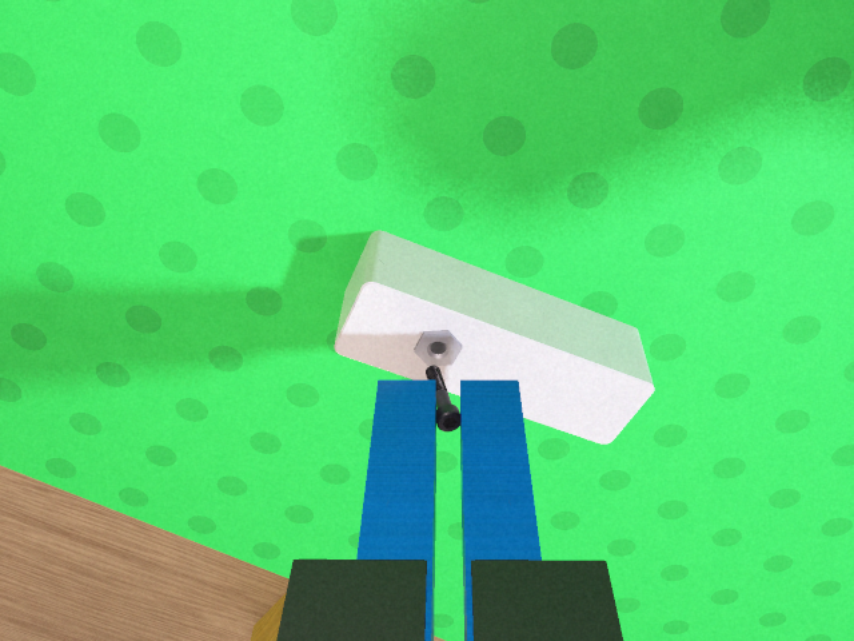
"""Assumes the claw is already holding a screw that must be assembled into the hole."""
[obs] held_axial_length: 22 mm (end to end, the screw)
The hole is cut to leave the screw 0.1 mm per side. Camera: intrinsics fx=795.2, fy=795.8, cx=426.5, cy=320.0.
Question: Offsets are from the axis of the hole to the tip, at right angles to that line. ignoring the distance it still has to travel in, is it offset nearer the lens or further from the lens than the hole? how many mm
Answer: further from the lens, 4.8 mm
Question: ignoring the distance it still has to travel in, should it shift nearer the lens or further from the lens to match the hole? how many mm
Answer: nearer the lens, 4.8 mm
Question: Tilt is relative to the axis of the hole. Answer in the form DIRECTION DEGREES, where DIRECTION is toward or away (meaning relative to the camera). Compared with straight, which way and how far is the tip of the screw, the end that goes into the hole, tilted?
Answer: away 6
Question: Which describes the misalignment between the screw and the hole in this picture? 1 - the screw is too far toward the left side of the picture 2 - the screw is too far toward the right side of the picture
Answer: 1
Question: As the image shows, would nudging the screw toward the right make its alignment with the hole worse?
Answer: No
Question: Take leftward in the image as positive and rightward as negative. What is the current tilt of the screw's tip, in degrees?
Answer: 13°
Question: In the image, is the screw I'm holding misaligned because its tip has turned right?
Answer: No
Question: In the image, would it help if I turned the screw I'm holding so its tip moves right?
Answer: Yes
